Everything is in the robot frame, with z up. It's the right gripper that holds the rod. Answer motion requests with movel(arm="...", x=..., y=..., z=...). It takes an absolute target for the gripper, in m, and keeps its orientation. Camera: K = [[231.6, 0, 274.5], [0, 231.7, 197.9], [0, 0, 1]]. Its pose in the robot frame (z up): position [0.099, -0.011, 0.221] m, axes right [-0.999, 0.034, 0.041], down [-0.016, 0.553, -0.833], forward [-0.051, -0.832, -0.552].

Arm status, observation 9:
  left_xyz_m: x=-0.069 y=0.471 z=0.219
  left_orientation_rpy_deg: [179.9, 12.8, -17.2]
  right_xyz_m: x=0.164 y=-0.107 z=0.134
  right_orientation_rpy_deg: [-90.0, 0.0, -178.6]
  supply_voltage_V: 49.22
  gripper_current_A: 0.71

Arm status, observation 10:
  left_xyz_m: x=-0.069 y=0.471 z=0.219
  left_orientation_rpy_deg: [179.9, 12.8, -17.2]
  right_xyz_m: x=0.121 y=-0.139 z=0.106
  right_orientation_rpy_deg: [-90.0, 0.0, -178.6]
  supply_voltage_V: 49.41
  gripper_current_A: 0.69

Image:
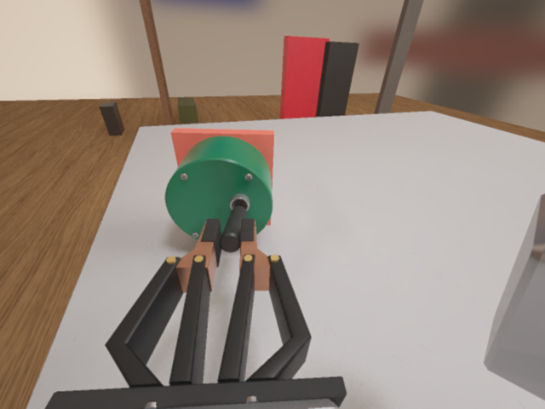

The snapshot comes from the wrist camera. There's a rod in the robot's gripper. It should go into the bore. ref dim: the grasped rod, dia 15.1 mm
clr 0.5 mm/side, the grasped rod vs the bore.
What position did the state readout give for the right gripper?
x=0.121 y=-0.139 z=0.106

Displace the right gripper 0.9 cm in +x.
movel(arm="right", x=0.130, y=-0.139, z=0.106)
